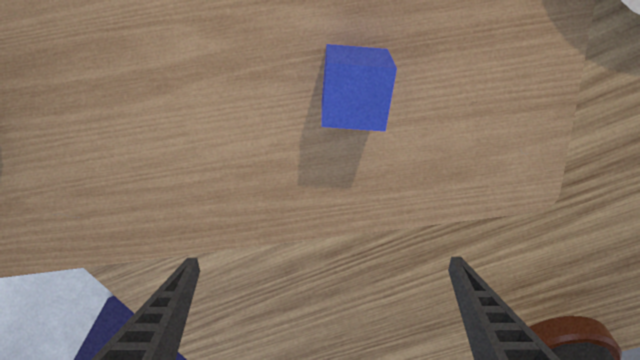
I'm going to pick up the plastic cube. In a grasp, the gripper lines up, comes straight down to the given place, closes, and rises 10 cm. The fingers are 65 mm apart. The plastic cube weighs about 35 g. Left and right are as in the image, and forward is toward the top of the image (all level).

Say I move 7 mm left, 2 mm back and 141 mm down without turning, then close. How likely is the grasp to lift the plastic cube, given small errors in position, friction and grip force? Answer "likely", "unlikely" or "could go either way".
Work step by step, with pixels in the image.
Open fingertips: (251, 84) and (369, 83)
Their height above the table: 11 mm
Way in: a finger hits the plastic cube at (379, 94).
Answer: unlikely
